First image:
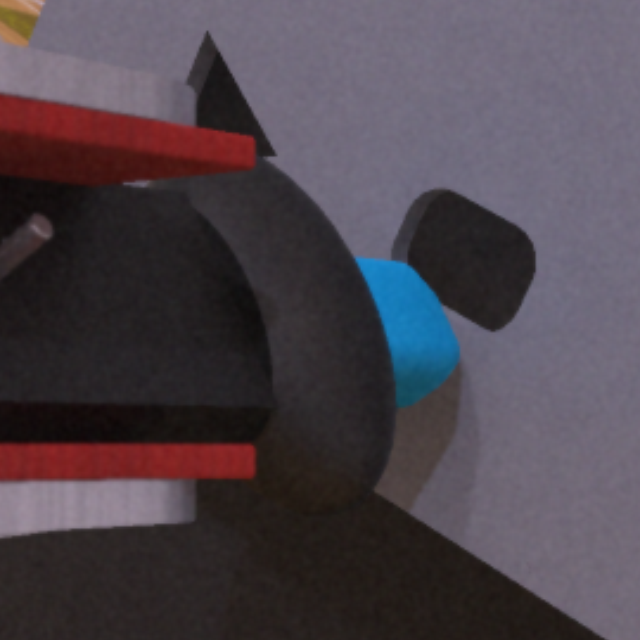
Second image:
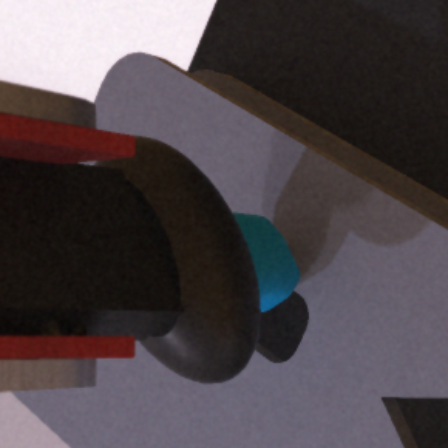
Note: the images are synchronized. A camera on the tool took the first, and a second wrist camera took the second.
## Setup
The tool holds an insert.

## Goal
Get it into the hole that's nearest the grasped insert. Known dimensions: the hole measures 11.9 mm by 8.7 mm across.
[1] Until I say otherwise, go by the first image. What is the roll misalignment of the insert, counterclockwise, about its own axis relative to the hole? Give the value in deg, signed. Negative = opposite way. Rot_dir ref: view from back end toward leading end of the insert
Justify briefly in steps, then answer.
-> Across its leading end, its midline runs from [405, 296] to [443, 376]
Matched to the hole, that would run from [390, 315] to [458, 358]
So it's rolled about 32° clockwise
Answer: -32
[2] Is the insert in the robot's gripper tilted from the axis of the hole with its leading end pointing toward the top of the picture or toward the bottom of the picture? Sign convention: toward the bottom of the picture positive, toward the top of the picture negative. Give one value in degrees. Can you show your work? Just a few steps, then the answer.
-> Leading end at [424, 336]
30 mm back along its center line: [164, 318]
If it were straight, that would be at [202, 338]
The difference has a component of 18.9 px toward the top of the picture
At about 15.32 px/mm, that's 18.9 / 15.32 = 1.2 mm
Its back end leans asin(1.2 / 30) = 2° that way, so its leading end points toward the bottom of the picture
Answer: 2
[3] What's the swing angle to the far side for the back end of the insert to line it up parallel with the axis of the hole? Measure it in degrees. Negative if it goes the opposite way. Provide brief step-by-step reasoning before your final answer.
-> If it were straight, the insert would be seen about 29° from end-on
It's seen about 35° from end-on
Its back end leans 35 - 29 = 6° to the far side, so its leading end points to the near side
Answer: -6
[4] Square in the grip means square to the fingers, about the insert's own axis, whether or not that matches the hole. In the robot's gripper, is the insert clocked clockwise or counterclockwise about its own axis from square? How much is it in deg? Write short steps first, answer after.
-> Across its leading end, its midline runs from [405, 296] to [443, 376]
Square in the fingers, that would run from [424, 289] to [424, 383]
So it's rolled about 29° counterclockwise
Answer: counterclockwise, 29°
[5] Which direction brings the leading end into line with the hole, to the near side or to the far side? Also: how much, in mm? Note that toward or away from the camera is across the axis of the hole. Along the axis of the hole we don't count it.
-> near side, 2.2 mm
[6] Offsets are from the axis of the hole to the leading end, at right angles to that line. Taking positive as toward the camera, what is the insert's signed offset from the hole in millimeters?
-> -2.2 mm
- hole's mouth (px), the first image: [462, 260]
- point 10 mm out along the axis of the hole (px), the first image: [397, 257]
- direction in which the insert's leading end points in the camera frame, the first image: [0.64, 0.00, 0.77]
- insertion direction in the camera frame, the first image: [0.56, -0.05, 0.83]
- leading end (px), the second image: [275, 264]
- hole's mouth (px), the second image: [266, 315]
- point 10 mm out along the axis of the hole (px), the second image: [209, 309]
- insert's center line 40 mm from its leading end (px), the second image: [40, 248]
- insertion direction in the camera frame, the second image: [0.72, 0.05, 0.70]
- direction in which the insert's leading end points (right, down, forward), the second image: [0.64, 0.00, 0.77]
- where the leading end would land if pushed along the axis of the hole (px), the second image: [284, 265]
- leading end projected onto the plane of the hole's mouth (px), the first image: [434, 336]
